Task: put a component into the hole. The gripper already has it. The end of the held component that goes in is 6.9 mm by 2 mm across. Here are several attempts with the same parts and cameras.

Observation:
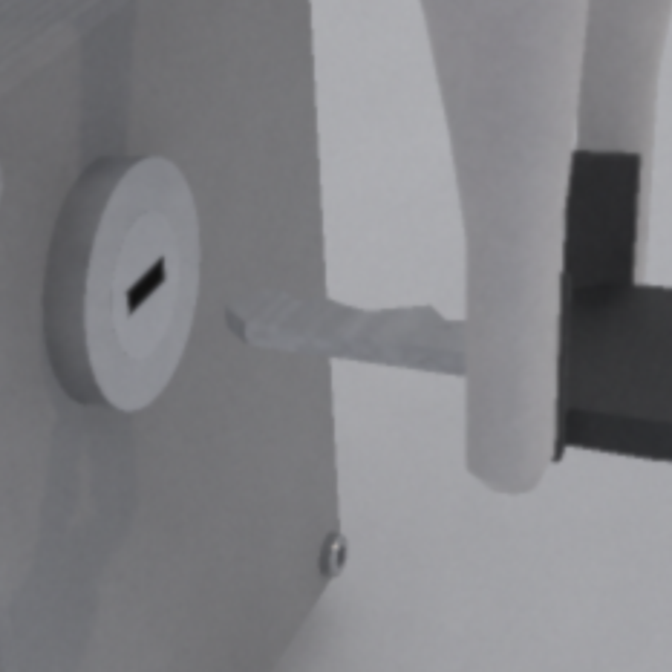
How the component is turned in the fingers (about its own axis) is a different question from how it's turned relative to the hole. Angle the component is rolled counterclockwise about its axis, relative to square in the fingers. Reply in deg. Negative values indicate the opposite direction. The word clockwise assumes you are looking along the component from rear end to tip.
0.0
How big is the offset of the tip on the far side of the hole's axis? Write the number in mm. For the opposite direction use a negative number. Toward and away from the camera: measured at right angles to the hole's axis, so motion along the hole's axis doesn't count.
-3
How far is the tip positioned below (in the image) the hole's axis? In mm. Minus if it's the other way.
1
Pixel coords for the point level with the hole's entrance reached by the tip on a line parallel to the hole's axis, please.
x=128, y=299

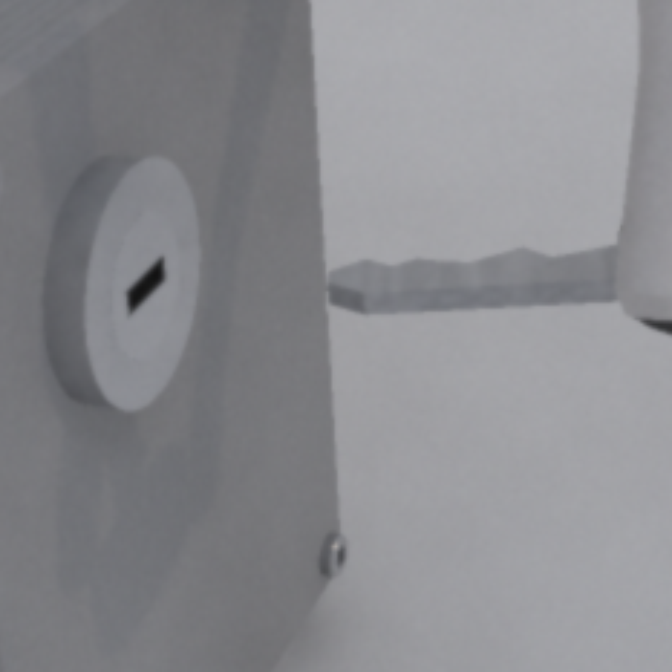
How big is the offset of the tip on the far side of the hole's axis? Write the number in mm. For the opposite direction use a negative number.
5
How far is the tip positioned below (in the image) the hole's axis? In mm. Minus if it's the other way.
-1
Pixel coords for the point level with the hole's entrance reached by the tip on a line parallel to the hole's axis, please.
x=169, y=272

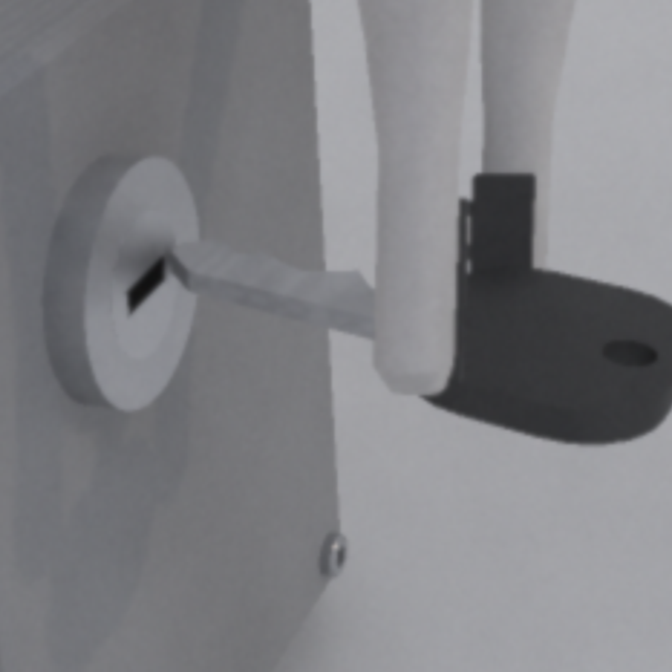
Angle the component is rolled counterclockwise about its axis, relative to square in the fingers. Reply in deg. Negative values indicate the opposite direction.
17.8
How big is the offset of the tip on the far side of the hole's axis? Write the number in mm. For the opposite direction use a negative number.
5
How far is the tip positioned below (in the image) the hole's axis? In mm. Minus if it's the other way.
-3
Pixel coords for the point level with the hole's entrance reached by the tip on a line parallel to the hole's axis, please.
x=173, y=256

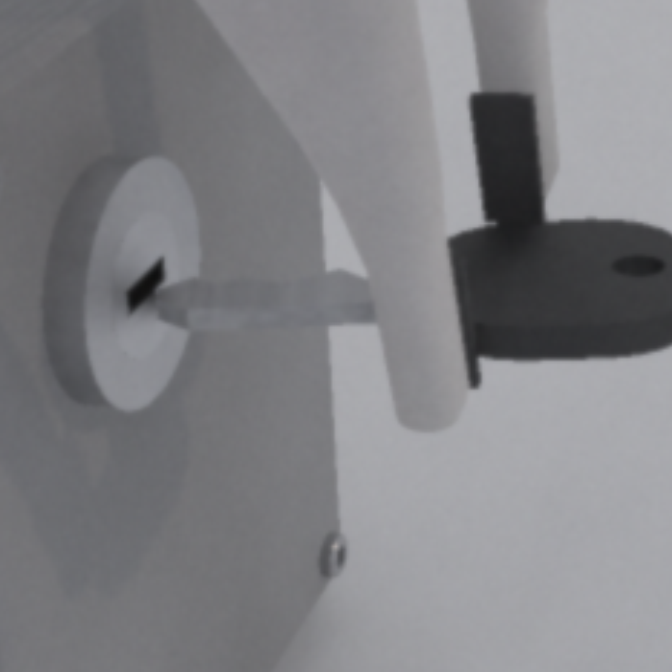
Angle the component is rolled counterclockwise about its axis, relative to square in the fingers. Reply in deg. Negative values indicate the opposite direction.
-20.5
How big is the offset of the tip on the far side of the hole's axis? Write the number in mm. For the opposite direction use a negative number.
2
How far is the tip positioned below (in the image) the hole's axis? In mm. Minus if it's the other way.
2
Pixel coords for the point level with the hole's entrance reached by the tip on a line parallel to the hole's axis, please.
x=152, y=303

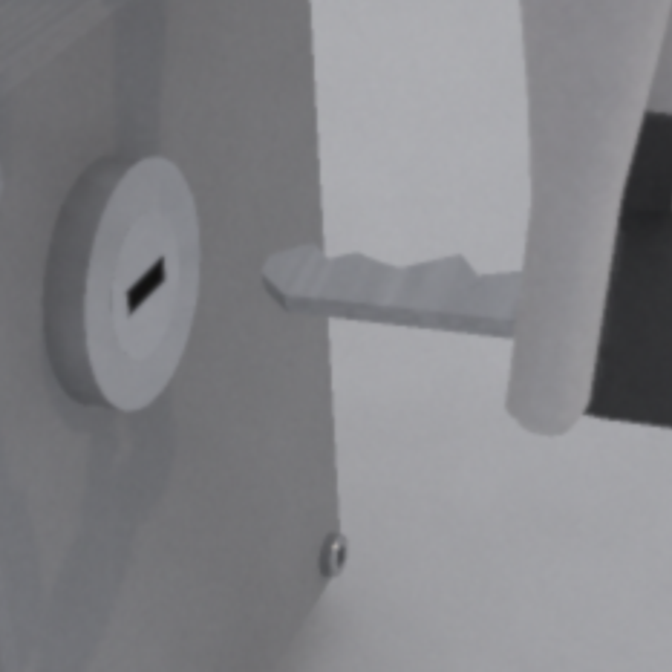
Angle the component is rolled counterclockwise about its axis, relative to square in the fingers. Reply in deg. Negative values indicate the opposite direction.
15.4
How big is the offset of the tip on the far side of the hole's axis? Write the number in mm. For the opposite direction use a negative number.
3
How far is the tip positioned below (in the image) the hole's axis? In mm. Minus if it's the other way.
-2
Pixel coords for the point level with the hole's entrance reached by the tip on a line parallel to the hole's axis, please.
x=165, y=262

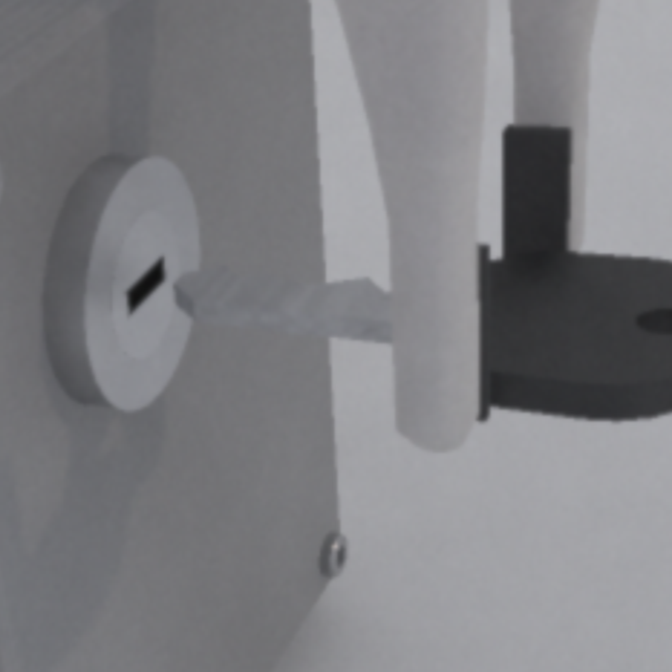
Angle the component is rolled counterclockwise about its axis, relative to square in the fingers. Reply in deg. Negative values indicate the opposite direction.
0.0
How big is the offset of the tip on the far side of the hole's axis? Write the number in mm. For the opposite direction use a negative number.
0
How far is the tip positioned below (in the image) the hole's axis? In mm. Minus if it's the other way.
0
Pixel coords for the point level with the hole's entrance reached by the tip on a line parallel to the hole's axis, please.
x=145, y=285

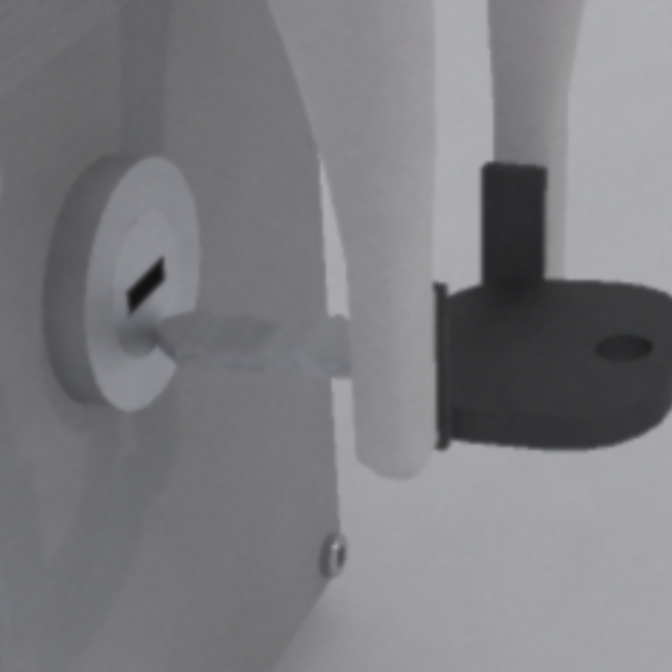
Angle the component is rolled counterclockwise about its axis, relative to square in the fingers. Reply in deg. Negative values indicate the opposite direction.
2.8
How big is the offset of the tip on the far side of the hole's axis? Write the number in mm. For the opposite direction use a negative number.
4
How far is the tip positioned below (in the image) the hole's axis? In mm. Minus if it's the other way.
4
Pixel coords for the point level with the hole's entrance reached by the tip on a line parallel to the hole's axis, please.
x=159, y=332

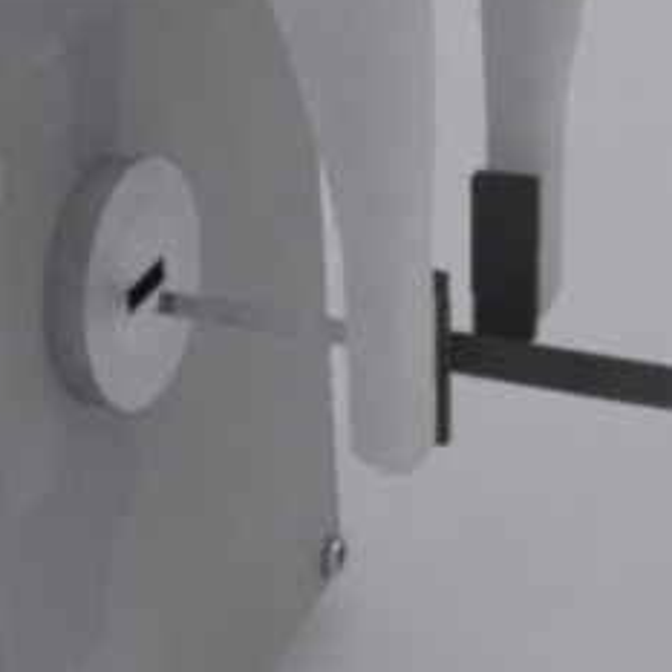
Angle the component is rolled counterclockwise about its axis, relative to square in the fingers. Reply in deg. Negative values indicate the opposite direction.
-31.0
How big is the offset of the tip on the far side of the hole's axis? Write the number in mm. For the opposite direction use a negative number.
0
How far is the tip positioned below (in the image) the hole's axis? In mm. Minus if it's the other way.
1
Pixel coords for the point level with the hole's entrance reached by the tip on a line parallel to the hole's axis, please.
x=142, y=300
